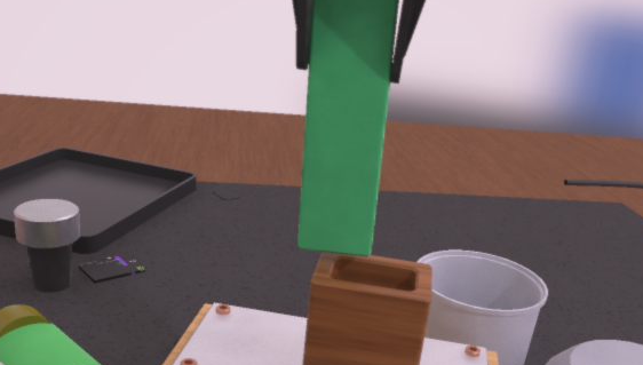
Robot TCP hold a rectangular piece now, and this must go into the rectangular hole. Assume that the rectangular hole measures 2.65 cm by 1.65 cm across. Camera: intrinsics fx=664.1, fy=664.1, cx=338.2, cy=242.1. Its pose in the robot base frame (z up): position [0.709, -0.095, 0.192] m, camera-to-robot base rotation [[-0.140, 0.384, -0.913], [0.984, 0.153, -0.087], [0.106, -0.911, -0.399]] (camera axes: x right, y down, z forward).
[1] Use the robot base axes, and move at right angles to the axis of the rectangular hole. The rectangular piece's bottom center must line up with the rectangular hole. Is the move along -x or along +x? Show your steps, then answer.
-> Move right ≈ 13.3 mm, along [-0.07, 1.00, 0.00]
Move farther from the camera ≈ -6.4 mm, along [-1.00, -0.07, 0.00]
x: 13.3 × -0.07 + -6.4 × -1.0 = 5.5 mm
Final answer: +x
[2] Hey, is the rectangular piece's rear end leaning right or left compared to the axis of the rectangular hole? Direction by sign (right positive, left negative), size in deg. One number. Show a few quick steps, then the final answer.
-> Bottom at [335, 245]
50 mm back along its center line: [349, 89]
If it were straight, that would be at [353, 90]
The difference has a component of 4.3 px left
At about 3.42 px/mm, that's 4.3 / 3.42 = 1.3 mm
Its rear end leans asin(1.3 / 50) = 1° that way, so its bottom points right
Final answer: -1
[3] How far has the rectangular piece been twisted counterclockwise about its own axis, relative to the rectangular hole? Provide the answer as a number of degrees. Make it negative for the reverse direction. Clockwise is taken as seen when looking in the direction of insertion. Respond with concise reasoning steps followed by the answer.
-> Across its bottom, its midline runs from [302, 241] to [368, 249]
Matched to the rectangular hole, that would run from [302, 241] to [368, 250]
So it's rolled about 2° counterclockwise
Final answer: +2
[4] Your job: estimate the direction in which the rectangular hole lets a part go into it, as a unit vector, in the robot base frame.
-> [0.00, 0.00, -1.00]
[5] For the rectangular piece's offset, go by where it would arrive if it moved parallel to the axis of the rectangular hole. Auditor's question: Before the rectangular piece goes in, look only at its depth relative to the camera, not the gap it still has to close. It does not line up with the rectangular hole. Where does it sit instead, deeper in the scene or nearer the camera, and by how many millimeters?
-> Deeper in the scene, 6.4 mm
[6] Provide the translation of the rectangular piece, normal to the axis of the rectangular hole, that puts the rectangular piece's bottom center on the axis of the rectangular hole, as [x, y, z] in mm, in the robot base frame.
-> [5.5, 13.7, 0.0]
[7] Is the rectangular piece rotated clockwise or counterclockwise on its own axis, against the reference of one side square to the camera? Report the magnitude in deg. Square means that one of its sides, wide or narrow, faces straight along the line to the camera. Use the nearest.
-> clockwise, 4°
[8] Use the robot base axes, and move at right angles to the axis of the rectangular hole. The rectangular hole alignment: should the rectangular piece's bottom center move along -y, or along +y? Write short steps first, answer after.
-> Move right ≈ 13.3 mm, along [-0.07, 1.00, 0.00]
Move farther from the camera ≈ -6.4 mm, along [-1.00, -0.07, 0.00]
y: 13.3 × 1.0 + -6.4 × -0.07 = 13.7 mm
Final answer: +y
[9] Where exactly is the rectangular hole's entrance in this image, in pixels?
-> [374, 272]
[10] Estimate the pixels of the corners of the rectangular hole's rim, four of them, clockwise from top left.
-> [336, 255], [416, 268], [415, 291], [329, 277]
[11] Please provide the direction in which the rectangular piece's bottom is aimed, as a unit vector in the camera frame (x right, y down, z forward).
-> [-0.08, 0.91, 0.40]
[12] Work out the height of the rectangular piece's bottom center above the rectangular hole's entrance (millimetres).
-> 4.7 mm
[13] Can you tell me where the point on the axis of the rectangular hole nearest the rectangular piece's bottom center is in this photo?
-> [376, 259]
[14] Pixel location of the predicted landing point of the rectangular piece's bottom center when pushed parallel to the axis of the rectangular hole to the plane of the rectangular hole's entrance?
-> [334, 258]
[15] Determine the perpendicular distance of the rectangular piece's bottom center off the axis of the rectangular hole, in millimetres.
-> 14.8 mm
